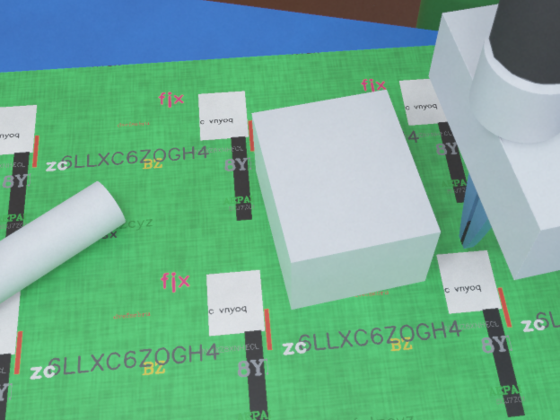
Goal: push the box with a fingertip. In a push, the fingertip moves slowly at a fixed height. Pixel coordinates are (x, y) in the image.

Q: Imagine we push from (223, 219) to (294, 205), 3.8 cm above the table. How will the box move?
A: It slides along with almost no turn.
